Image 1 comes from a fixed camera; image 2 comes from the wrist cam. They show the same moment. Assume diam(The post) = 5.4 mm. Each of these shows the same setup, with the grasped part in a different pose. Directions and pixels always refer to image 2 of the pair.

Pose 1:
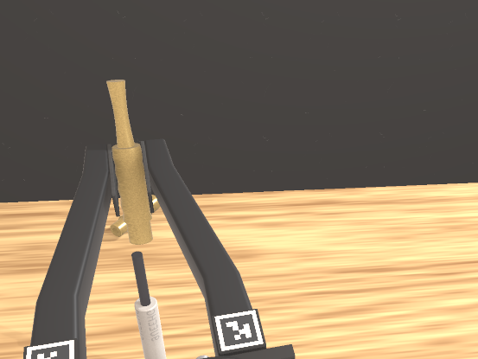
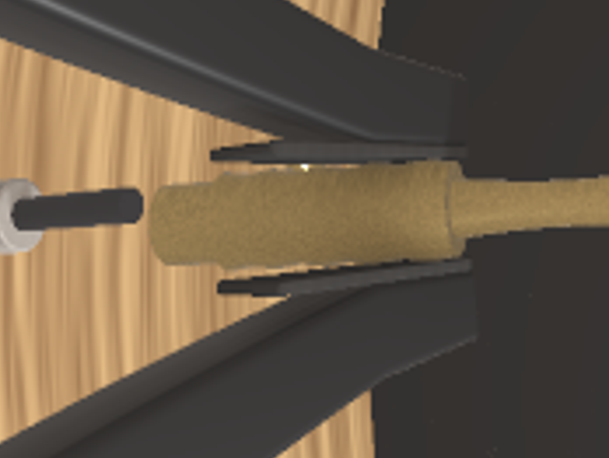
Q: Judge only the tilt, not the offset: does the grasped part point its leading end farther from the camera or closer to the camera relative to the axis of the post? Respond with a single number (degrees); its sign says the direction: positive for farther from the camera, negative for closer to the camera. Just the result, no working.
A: -16
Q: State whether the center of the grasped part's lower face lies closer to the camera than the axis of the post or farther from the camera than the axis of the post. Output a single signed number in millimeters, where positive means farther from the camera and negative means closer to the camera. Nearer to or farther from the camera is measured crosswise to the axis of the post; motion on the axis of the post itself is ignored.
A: 0.0
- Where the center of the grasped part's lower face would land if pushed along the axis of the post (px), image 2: [133, 227]

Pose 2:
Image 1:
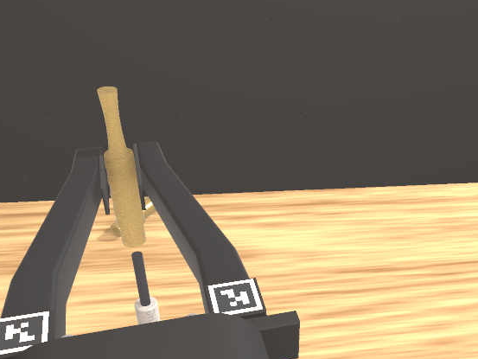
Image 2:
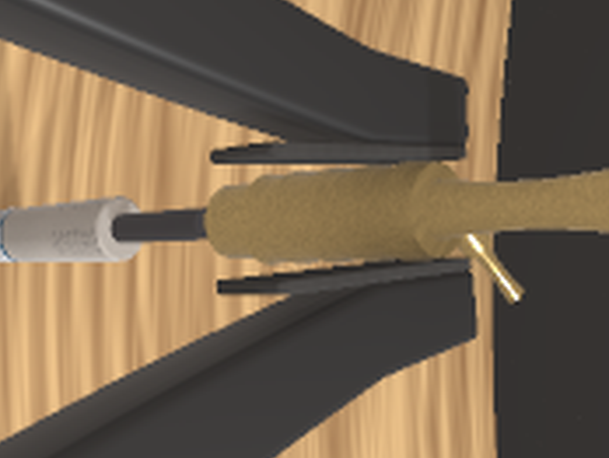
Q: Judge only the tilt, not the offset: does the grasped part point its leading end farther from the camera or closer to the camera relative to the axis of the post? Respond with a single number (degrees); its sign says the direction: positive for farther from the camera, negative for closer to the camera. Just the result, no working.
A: -3
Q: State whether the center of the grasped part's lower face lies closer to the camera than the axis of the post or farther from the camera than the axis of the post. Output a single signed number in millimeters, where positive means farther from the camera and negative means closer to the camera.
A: -1.6
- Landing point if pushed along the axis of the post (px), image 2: [199, 223]

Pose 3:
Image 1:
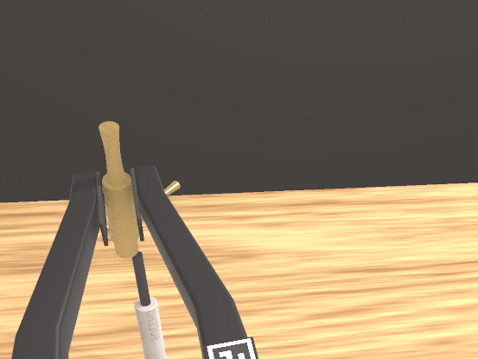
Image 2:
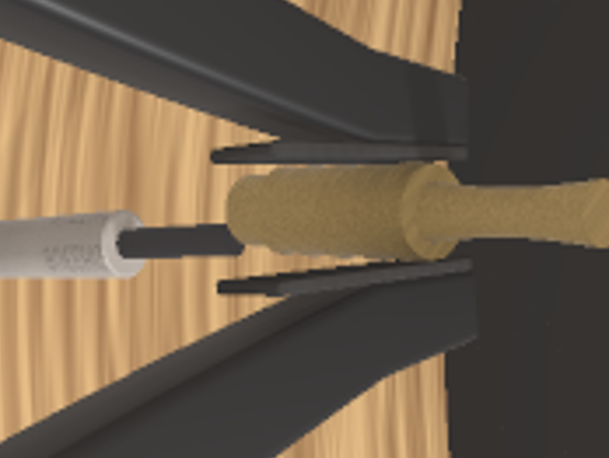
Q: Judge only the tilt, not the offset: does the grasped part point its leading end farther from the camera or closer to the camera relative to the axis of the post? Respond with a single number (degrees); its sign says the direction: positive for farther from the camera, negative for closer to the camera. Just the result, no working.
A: +10
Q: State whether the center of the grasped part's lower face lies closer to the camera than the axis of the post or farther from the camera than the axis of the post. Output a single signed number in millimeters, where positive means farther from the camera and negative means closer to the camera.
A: +3.2
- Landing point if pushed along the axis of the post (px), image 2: [247, 210]

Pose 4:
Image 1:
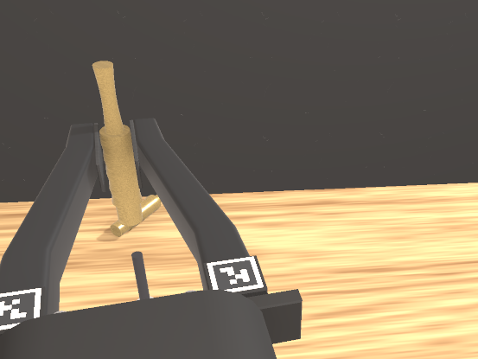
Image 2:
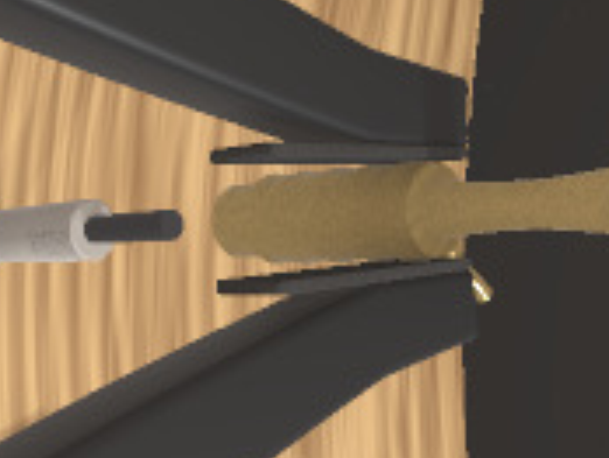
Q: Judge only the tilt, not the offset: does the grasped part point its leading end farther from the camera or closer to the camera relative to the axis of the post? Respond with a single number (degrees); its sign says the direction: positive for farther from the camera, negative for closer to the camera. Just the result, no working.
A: 0
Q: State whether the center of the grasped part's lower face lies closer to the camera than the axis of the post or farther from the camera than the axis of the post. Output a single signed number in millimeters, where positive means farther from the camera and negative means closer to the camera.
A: +0.1
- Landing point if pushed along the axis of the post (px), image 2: [172, 225]

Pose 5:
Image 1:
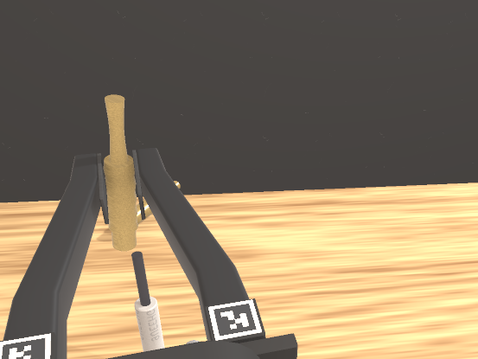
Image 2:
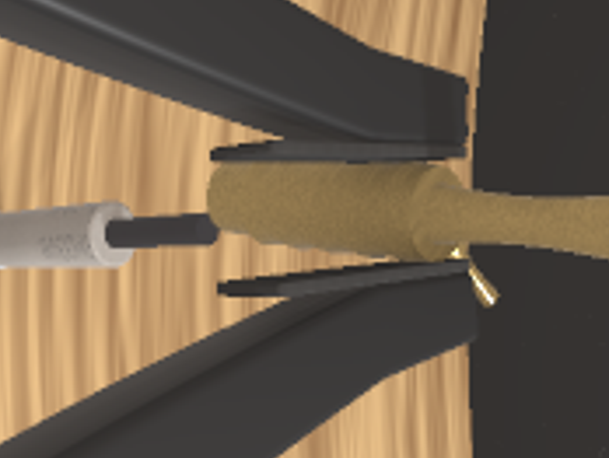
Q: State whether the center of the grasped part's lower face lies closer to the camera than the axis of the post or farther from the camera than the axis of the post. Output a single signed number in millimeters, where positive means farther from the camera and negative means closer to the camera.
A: -0.1
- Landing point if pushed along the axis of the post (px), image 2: [206, 198]
